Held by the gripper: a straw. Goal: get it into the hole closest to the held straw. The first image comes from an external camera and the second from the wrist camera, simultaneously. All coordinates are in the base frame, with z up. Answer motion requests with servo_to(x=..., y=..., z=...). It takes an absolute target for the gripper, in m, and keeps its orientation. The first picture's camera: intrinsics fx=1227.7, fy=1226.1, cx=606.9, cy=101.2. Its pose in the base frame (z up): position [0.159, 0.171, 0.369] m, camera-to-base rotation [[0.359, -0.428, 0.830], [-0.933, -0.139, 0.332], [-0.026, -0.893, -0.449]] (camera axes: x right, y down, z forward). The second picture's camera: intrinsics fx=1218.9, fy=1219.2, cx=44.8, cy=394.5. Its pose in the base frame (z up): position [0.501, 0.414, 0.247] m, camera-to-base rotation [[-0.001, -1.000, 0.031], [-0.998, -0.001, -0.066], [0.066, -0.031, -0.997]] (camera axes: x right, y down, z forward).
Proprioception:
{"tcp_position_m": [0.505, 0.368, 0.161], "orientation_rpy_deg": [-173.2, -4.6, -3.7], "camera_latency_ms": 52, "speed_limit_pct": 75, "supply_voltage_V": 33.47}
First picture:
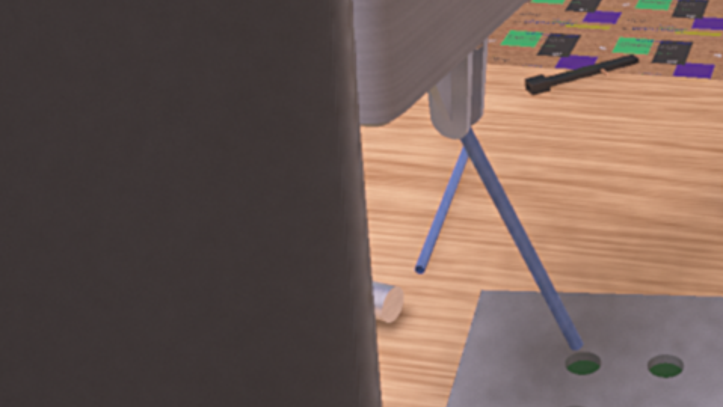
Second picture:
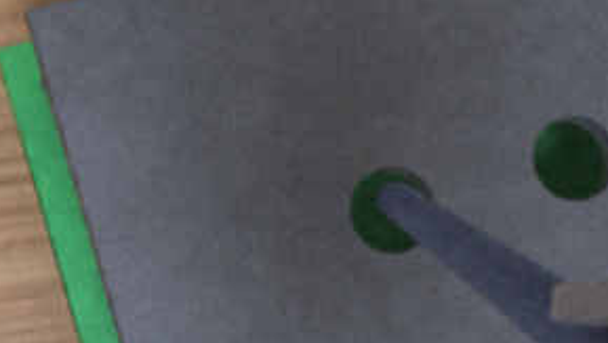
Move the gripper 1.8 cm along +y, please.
servo_to(x=0.505, y=0.386, z=0.161)

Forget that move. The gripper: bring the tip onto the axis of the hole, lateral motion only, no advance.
servo_to(x=0.505, y=0.365, z=0.161)
